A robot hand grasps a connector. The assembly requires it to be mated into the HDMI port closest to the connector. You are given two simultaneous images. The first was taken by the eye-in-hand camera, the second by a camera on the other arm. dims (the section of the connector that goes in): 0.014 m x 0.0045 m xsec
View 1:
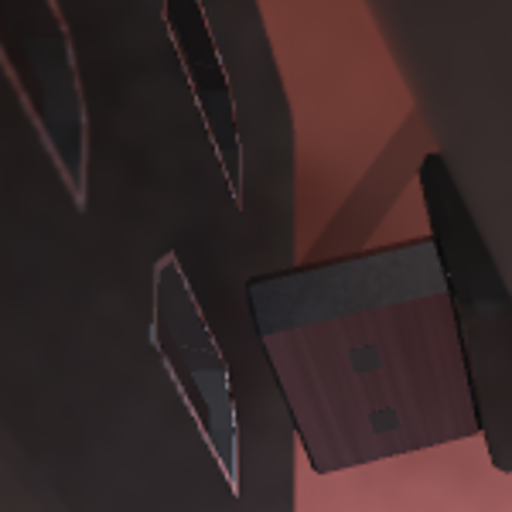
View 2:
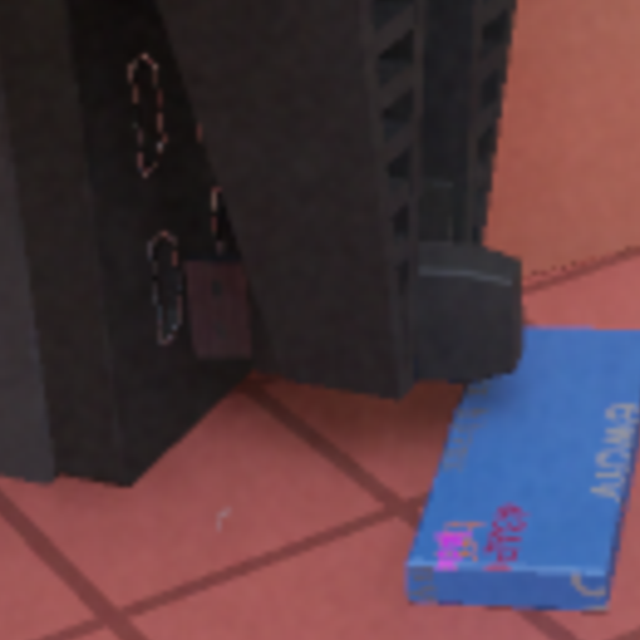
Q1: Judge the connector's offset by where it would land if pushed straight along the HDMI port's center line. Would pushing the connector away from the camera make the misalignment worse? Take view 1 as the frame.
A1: Yes

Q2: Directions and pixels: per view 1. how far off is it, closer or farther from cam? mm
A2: farther, 2.4 mm

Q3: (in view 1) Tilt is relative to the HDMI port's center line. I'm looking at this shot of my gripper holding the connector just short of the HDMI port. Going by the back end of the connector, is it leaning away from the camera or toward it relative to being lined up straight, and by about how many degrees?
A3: Away from the camera, 7°

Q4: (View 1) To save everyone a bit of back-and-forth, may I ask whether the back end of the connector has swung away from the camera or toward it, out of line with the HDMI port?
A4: Away

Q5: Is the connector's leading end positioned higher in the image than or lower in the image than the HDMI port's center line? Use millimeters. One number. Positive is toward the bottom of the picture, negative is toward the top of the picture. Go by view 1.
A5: 0.4

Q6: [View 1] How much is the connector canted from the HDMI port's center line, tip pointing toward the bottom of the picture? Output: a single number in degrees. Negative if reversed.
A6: 12

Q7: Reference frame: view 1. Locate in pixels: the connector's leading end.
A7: (277, 372)

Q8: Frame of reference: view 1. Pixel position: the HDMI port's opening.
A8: (198, 368)

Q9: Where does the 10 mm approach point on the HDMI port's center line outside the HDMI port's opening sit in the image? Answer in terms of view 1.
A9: (413, 359)

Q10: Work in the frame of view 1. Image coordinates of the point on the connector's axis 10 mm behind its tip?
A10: (477, 323)

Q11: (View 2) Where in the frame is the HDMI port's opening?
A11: (167, 285)

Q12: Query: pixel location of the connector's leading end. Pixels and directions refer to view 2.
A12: (192, 301)

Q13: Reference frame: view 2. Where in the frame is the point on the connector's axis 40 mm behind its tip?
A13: (485, 314)

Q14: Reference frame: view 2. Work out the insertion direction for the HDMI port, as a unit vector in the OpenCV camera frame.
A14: [-0.90, -0.13, 0.41]

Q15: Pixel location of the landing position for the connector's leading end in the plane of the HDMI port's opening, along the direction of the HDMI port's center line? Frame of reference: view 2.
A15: (171, 297)

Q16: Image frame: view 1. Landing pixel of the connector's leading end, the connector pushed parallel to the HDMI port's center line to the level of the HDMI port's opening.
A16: (210, 375)

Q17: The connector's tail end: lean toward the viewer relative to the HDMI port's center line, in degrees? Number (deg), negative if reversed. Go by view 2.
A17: -12

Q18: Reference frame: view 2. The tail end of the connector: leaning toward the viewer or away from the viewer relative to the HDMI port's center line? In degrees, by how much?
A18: Away, 12 degrees

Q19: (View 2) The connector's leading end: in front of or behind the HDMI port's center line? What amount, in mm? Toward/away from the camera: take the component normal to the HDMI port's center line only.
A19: Behind, 1.8 mm

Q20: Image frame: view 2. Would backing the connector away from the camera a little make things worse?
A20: Yes
